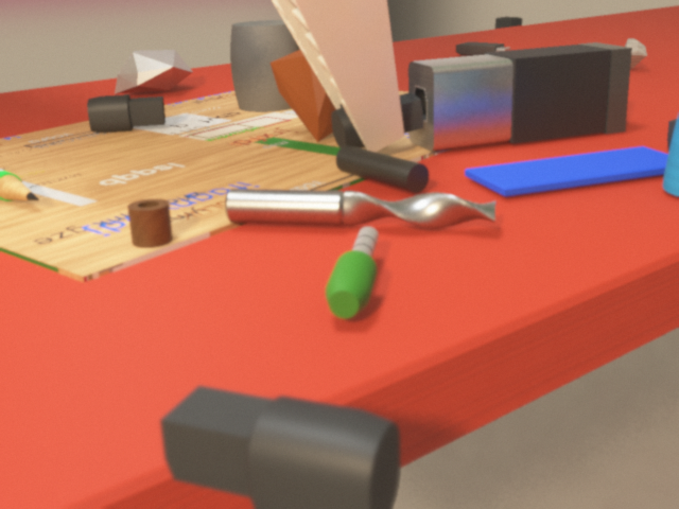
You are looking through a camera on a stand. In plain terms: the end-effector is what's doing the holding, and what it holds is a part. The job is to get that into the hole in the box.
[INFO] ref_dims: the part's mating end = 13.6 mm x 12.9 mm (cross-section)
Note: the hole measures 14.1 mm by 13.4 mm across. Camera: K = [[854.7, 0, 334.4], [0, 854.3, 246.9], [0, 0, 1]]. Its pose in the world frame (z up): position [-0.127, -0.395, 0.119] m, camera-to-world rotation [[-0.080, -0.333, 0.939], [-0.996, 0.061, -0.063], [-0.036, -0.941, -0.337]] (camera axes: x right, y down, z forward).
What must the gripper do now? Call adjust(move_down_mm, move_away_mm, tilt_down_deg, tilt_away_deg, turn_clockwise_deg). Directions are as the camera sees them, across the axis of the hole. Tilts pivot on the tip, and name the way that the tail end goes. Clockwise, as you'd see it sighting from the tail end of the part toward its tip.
adjust(-2.4, 2.8, -9, -2, -14)

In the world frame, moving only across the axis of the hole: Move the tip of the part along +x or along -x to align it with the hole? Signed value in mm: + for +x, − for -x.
3.1

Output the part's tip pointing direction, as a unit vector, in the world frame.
[0.27, -0.95, 0.16]

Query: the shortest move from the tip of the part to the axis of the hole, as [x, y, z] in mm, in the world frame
[3.1, 0.9, 1.8]

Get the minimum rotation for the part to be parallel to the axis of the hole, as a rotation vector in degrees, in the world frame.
[9, 2, 0]

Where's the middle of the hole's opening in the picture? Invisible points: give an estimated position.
(420, 103)

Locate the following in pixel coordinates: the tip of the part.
(416, 108)

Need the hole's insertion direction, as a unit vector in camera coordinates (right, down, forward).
[0.94, -0.15, 0.32]

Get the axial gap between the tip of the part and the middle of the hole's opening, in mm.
3.4 mm

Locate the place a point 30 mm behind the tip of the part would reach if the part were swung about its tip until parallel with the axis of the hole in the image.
(355, 115)

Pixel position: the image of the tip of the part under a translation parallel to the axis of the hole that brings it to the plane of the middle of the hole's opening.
(423, 108)

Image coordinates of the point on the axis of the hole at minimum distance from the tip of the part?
(413, 104)
